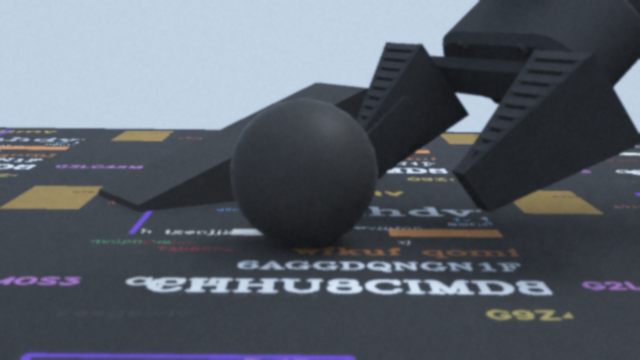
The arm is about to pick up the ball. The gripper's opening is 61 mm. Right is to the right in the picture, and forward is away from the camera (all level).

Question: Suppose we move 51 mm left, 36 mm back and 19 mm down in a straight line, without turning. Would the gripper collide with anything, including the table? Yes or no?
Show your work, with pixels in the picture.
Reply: Path of the gripper's tip: [412, 175] to [259, 250]
Height above the table: 24 mm to 6 mm
After 10 mm, a finger hits the ball at [334, 157].
Answer: Yes
